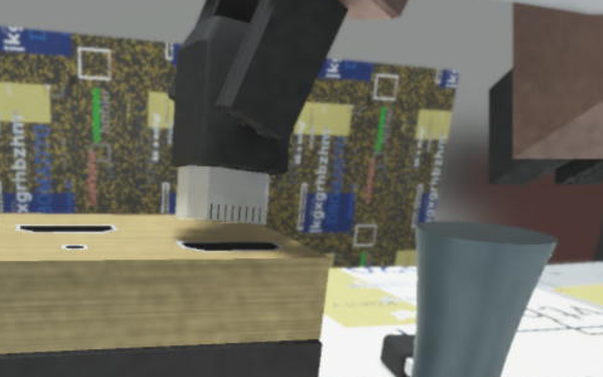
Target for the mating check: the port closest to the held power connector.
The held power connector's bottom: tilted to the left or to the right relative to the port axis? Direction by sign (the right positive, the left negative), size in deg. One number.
-1

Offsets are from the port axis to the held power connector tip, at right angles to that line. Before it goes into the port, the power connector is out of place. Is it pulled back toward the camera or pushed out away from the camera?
Pushed out

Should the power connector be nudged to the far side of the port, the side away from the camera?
No

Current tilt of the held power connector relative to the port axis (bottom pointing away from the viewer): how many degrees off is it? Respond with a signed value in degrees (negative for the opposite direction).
-10

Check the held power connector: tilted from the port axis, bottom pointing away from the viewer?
No

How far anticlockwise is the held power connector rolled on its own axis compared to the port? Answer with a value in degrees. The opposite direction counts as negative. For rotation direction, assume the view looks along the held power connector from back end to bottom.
13

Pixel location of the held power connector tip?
(225, 222)

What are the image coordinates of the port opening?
(232, 246)

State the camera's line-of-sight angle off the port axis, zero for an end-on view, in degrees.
79 degrees

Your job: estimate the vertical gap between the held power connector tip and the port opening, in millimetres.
4.8 mm

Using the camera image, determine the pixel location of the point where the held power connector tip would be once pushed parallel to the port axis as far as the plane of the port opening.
(224, 241)

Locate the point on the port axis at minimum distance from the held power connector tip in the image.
(233, 226)
